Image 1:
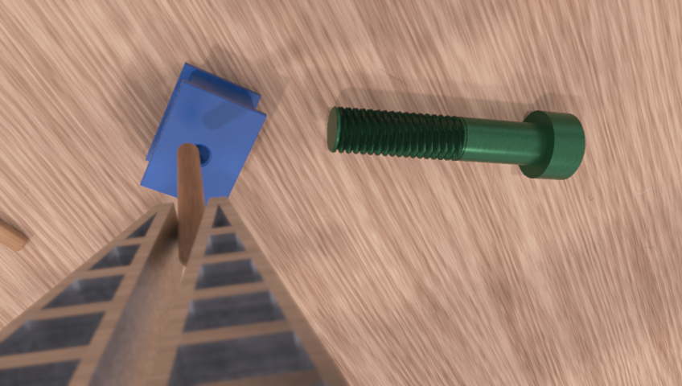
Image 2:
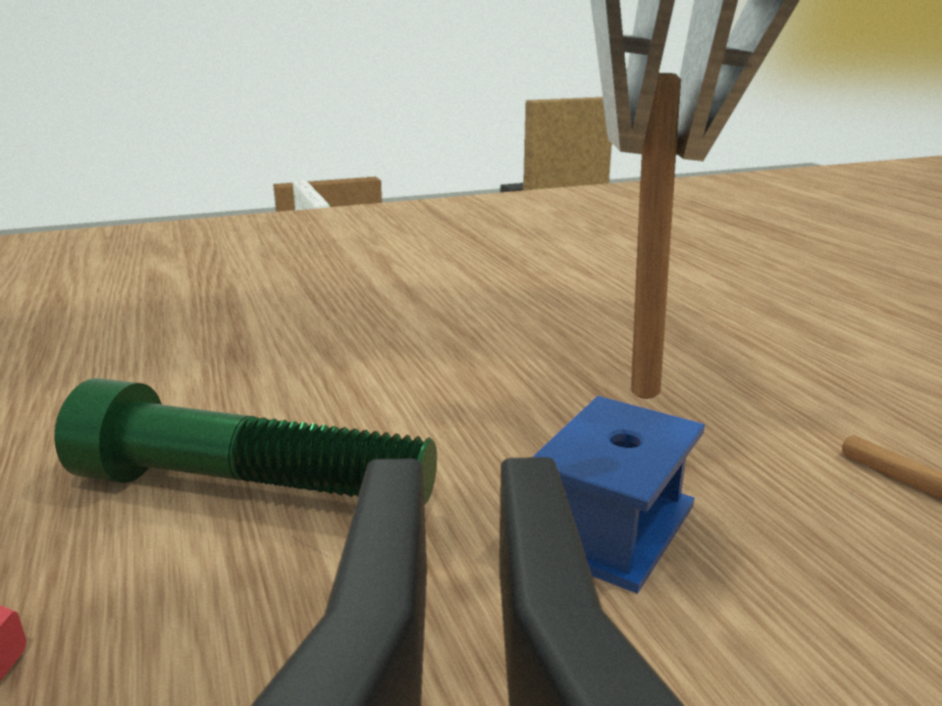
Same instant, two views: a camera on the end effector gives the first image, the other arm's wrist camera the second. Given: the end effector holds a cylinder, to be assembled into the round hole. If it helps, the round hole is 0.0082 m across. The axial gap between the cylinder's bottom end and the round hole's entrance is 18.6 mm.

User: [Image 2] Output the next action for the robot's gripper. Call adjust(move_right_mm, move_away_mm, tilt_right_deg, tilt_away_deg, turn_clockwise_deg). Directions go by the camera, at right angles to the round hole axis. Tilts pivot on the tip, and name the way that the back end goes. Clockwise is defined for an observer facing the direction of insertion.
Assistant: adjust(-3.9, 8.8, 2, 4, 0)
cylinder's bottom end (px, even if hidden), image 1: (188, 152)
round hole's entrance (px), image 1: (198, 155)
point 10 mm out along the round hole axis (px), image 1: (198, 166)
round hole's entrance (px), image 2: (625, 438)
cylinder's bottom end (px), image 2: (645, 393)
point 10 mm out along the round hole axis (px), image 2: (628, 406)
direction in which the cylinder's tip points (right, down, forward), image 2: [0.05, 0.89, 0.45]
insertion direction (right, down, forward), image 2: [0.00, 0.91, 0.41]
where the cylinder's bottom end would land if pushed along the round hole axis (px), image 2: (638, 457)
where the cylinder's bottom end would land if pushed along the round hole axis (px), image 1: (189, 133)

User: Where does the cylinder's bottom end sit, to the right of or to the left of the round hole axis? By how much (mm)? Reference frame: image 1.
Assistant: left, 4 mm

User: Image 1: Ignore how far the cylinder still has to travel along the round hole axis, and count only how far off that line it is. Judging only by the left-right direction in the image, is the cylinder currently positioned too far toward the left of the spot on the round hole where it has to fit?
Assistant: Yes
